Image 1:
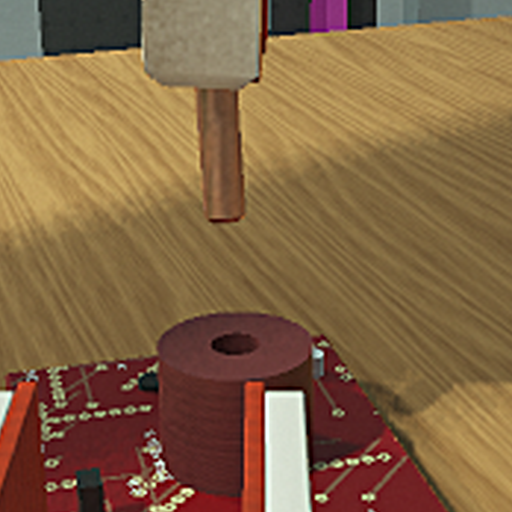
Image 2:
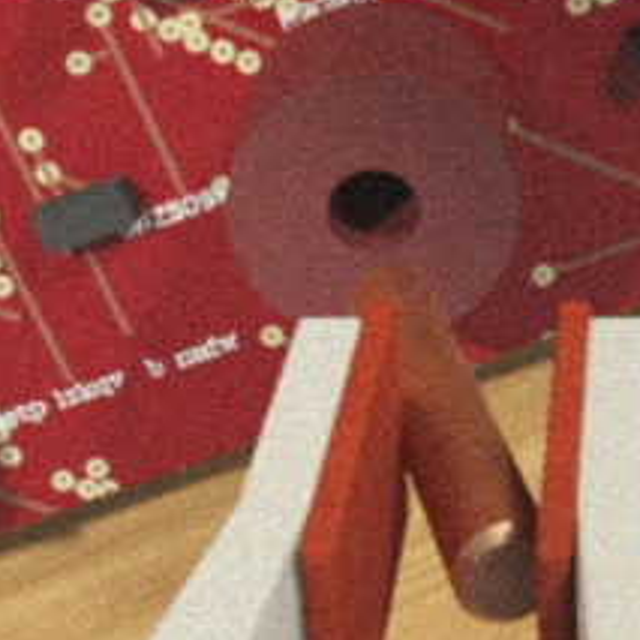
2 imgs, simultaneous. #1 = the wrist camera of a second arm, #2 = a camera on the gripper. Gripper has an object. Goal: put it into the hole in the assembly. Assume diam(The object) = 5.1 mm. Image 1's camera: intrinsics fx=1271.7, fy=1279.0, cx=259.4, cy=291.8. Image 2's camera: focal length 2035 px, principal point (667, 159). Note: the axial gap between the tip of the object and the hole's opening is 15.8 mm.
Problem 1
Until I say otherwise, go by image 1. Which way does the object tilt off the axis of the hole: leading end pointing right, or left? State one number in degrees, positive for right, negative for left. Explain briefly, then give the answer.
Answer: Leading end at (225, 220)
10 mm back along its center line: (219, 137)
If it were straight, that would be at (223, 140)
The difference has a component of 4.0 px left
At about 8.45 px/mm, that's 4.0 / 8.45 = 0.5 mm
Its rear end leans asin(0.5 / 10) = 3° that way, so its leading end points right
So: 3
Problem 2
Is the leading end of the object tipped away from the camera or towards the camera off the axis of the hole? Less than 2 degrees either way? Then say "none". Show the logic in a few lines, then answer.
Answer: If it were straight, the object would be seen about 70° from end-on
It's seen about 80° from end-on
Its rear end leans 80 - 70 = 10° away from the camera, so its leading end points towards the camera
So: towards
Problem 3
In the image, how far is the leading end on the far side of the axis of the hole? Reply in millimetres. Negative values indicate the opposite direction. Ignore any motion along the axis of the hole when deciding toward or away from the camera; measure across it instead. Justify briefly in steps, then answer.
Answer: Image 1: leading end at (225, 220), hole at (235, 344)
Image 2: leading end at (389, 300), hole at (373, 211)
Let g be the gap along the axis, d the offset away from image 1's camera, and s the offset to the right in image 1
s ≈ -0.9 mm
In image 1 it looks 14.9 mm out along the axis: 0.9 g + 0.43 d = 14.9
In image 2 it looks 1.2 mm across the axis (right is positive): 0.98 d + 0.2 s = 1.2
Solving: g = 15.9 mm, d = 1.4 mm
So: 1.4
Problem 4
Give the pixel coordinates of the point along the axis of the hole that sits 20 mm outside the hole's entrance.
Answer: (232, 191)
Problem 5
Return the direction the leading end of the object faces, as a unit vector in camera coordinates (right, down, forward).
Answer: [0.06, 0.97, 0.23]
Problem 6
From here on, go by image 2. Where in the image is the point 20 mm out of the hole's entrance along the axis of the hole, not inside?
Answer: (366, 348)
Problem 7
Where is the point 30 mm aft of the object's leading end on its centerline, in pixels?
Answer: (490, 535)
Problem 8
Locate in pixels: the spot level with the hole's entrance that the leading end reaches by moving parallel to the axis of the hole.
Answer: (392, 197)
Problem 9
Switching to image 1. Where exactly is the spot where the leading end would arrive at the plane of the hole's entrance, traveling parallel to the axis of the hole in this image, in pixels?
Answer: (228, 339)
